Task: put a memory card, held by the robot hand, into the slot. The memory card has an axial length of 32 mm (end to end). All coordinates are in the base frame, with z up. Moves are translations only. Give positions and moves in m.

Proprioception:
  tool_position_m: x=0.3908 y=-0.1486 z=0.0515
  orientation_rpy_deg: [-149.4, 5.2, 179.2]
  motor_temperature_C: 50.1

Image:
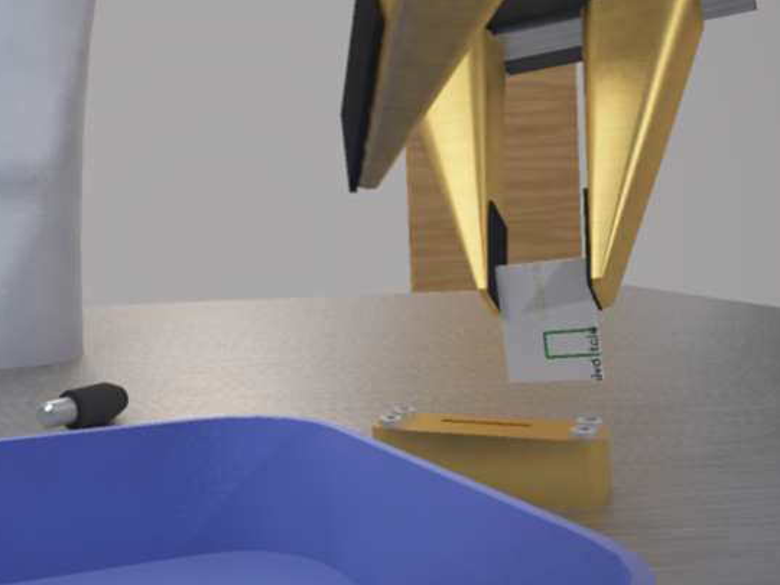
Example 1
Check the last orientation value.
[-149.4, 5.2, 179.2]
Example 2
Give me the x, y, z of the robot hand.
x=0.3908 y=-0.1486 z=0.0515
